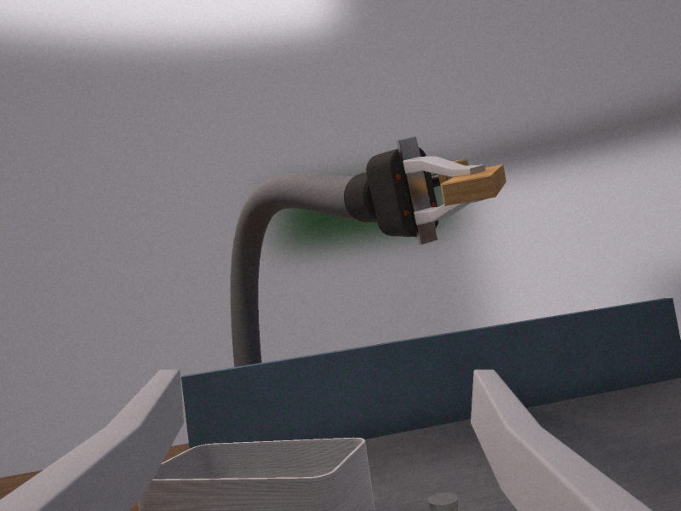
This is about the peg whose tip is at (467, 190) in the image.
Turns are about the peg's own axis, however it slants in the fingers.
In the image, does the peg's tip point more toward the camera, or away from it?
toward
